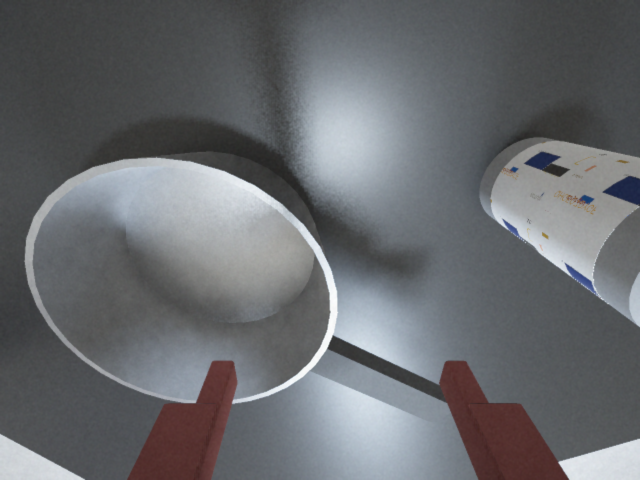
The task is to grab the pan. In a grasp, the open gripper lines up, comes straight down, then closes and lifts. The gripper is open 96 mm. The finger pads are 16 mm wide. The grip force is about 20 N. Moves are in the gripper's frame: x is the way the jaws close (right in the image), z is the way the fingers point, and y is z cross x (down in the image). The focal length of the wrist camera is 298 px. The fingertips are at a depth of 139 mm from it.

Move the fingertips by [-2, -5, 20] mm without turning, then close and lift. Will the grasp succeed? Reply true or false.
false
